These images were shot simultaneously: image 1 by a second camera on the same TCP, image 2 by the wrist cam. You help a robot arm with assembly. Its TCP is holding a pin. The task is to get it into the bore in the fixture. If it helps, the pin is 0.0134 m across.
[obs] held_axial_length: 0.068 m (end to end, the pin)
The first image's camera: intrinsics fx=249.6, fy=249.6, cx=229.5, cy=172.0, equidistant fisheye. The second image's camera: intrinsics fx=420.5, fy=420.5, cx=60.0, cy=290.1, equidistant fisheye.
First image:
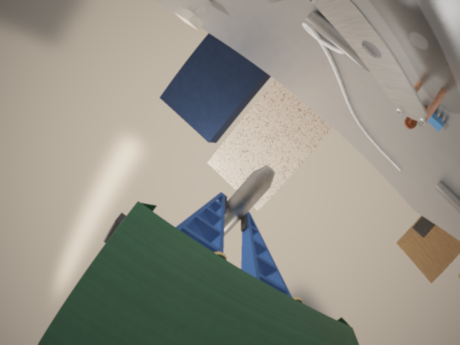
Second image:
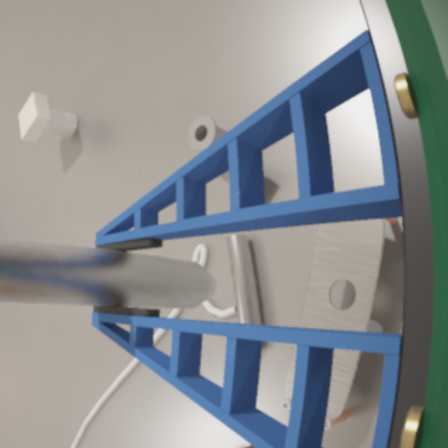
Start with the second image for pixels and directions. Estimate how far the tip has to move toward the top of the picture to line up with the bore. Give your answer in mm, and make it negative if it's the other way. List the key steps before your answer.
Tip at (208, 286), bore at (342, 294)
Gap along the axis ≈ 88.6 mm
Pushed straight in, it lands at (332, 298)
Its miss has a component of 5.0 px toward the bottom of the picture
Scale that way ≈ 2.28 px/mm
Offset = 5.0 / 2.28 = 2.2 mm
Final answer: +2.2
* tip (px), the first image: (271, 168)
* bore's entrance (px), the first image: (371, 49)
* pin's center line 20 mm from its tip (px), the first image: (248, 194)
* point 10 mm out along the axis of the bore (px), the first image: (361, 61)
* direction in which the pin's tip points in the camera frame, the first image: [0.62, -0.74, -0.27]
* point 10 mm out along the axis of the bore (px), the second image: (333, 293)
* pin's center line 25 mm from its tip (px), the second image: (143, 280)
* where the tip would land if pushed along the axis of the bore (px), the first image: (369, 53)
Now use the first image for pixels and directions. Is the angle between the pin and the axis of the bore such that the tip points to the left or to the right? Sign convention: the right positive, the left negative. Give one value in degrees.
0
